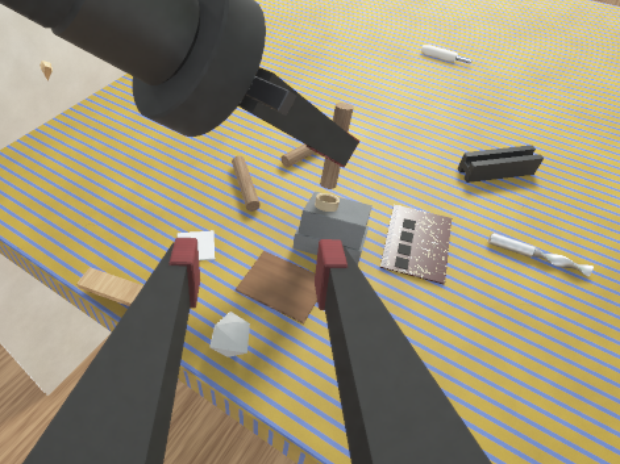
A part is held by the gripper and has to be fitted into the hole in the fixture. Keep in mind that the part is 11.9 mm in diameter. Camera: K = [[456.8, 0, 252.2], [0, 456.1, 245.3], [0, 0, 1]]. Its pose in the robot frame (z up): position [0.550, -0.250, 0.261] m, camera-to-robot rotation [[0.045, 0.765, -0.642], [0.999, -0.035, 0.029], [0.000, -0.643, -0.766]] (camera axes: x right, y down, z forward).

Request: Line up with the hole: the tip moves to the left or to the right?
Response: Right

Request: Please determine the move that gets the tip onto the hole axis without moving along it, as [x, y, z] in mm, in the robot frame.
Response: [-1.7, 2.7, -1.0]

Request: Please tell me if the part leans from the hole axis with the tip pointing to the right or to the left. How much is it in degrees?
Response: Right, 1°

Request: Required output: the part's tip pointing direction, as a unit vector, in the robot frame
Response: [0.21, -0.09, -0.97]

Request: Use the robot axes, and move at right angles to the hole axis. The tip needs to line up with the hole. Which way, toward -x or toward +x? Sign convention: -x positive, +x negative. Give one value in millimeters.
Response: 1.7

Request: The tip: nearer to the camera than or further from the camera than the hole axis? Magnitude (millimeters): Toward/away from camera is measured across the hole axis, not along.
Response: Hard to tell from this view: somewhere between 5.0 mm nearer and 6.0 mm further. I'd look again from closer, or from another side.

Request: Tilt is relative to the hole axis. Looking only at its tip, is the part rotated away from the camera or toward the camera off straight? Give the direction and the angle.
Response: Away from the camera, 7°

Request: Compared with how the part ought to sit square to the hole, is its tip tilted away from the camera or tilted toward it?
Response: Away from the camera

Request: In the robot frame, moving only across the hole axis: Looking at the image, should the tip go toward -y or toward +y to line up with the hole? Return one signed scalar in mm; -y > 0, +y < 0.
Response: -2.7

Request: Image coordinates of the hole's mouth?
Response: (328, 198)

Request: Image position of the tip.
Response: (328, 184)

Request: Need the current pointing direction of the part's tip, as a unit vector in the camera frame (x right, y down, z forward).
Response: [-0.08, 0.79, 0.61]

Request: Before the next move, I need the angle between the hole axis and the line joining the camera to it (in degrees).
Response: 67°

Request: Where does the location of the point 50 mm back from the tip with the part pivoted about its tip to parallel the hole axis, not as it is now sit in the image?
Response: (343, 117)

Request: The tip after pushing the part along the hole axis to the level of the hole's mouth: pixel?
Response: (324, 198)
